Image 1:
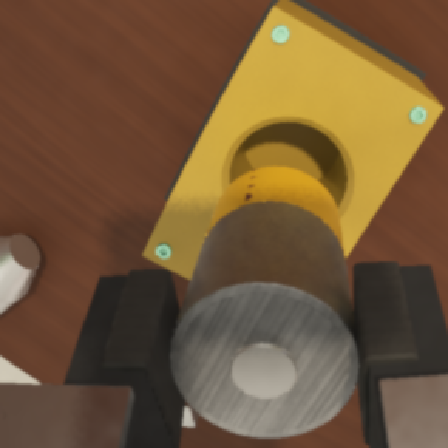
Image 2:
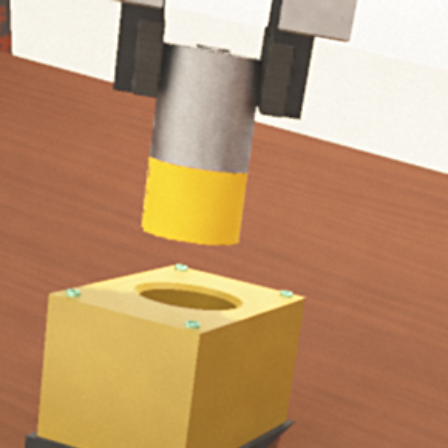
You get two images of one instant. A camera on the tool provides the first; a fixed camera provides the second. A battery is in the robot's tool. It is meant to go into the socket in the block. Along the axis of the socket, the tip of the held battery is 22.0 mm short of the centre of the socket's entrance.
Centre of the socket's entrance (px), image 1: [287, 181]
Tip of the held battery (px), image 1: [276, 227]
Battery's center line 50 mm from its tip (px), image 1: [266, 333]
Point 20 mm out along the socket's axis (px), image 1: [285, 208]
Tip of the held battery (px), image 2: [190, 235]
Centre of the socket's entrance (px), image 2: [188, 295]
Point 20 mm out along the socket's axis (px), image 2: [195, 239]
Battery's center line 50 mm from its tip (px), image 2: [209, 84]
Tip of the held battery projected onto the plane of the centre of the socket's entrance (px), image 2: [182, 297]
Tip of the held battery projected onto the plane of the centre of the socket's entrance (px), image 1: [280, 196]
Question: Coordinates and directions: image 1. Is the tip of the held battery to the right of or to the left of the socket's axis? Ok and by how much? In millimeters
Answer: Left, 1.7 mm
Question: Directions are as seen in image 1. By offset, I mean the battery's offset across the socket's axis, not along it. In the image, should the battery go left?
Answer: No
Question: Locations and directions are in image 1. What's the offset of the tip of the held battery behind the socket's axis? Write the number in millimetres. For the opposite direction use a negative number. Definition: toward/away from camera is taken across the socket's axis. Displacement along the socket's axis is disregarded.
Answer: +4.6
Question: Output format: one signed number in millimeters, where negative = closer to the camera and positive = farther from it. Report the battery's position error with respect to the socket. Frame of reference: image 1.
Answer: 4.6
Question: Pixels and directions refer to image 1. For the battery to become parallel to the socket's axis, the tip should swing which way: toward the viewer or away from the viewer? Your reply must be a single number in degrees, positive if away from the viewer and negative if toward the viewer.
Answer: -1
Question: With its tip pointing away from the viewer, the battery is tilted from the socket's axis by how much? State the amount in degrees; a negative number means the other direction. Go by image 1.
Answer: +1
